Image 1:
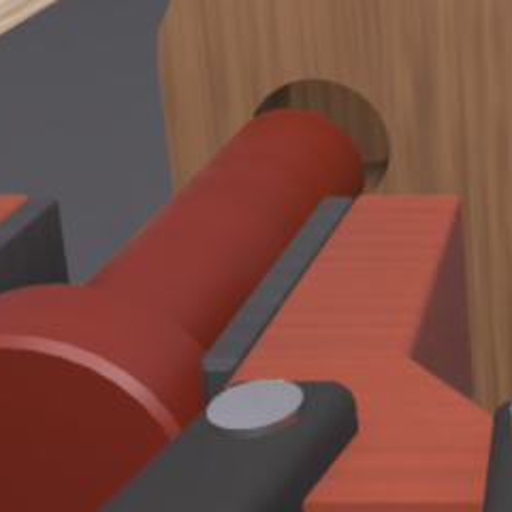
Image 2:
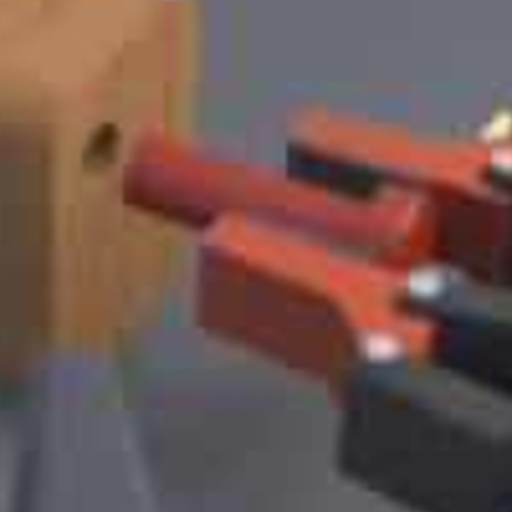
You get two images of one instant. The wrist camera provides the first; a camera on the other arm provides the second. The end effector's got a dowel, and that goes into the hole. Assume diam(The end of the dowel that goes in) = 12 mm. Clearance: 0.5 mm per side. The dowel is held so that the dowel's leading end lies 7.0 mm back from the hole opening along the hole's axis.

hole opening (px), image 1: (319, 145)
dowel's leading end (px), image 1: (295, 173)
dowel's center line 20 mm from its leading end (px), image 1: (204, 282)
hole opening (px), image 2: (99, 159)
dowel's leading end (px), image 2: (139, 170)
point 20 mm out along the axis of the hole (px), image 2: (212, 197)
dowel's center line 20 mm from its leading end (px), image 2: (254, 209)
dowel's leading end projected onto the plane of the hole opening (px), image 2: (100, 156)
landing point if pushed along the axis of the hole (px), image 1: (321, 142)
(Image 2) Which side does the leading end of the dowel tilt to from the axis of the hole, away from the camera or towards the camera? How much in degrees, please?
0.0 degrees
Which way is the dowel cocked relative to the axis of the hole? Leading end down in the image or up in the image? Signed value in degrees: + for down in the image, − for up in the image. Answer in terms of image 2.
-0.1
